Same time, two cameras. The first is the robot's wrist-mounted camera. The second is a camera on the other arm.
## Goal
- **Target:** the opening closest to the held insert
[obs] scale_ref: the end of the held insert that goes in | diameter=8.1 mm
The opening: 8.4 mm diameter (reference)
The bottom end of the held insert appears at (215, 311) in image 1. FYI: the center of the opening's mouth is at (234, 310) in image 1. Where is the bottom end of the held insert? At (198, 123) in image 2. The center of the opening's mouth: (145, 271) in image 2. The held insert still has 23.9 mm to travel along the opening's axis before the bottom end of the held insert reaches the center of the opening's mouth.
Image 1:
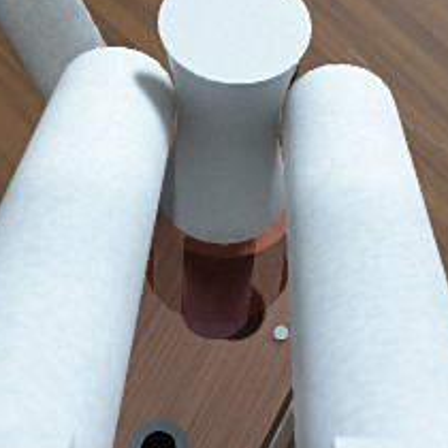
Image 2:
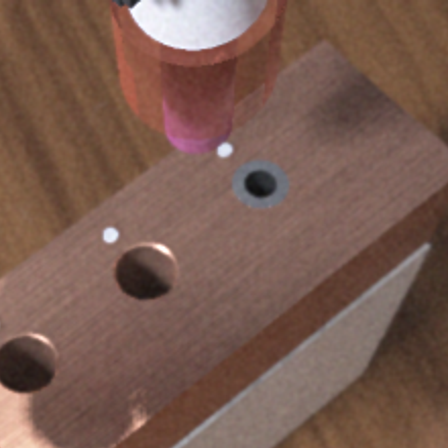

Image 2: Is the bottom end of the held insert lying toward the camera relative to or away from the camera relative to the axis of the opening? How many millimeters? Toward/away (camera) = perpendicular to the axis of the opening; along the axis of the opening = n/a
away, 6 mm

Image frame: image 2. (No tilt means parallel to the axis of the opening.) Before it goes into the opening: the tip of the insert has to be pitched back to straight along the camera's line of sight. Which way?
Toward the lens

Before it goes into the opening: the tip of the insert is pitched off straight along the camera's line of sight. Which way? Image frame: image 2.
Away from the lens

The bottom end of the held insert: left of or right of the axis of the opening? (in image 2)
right

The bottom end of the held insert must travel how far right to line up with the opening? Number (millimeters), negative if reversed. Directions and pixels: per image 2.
-4

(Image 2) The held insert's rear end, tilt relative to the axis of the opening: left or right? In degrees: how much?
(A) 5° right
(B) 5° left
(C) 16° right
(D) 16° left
B

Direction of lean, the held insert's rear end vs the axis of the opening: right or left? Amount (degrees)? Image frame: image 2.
left, 5°
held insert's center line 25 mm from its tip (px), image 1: (222, 201)
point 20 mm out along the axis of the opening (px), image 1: (235, 267)
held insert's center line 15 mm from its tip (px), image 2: (198, 54)
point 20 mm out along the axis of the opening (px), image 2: (155, 182)
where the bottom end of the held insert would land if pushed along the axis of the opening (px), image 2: (180, 237)
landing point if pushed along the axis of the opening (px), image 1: (215, 358)
